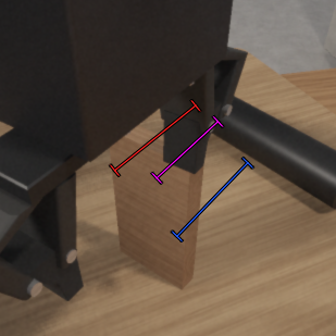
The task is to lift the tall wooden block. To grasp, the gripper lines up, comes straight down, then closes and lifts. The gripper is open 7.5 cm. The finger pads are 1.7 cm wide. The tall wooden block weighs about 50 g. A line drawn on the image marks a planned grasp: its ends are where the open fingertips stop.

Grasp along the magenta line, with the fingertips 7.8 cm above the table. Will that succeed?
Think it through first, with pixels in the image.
Open fingertips: [156, 178] and [218, 121]
Way in: a finger hits the tall wooden block at [144, 133].
Answer: No
